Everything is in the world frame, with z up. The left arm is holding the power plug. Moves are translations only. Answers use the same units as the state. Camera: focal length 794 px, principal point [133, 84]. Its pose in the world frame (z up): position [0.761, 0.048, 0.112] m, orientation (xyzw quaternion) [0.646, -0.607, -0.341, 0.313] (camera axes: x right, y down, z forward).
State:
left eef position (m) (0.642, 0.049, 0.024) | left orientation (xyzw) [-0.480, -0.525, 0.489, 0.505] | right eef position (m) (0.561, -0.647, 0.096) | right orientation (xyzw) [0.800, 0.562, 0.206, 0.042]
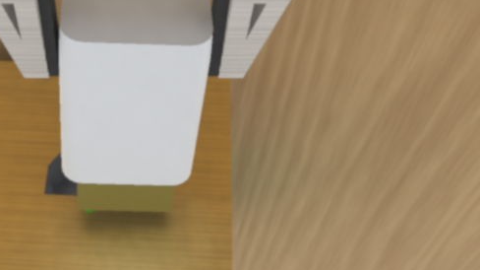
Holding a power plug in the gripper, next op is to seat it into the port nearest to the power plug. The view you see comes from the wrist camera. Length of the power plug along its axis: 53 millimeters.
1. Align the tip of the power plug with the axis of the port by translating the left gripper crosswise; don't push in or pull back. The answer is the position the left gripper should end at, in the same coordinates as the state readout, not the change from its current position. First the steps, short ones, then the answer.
Now at (0.642, 0.049, 0.024)
Move by (0.000, 0.008, -0.006)
x: 0.642 + 0.000 = 0.642
y: 0.049 + 0.008 = 0.057
z: 0.024 - 0.006 = 0.018
So: (0.642, 0.057, 0.018)
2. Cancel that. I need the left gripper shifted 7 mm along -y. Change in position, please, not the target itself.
(0.000, -0.007, 0.000)
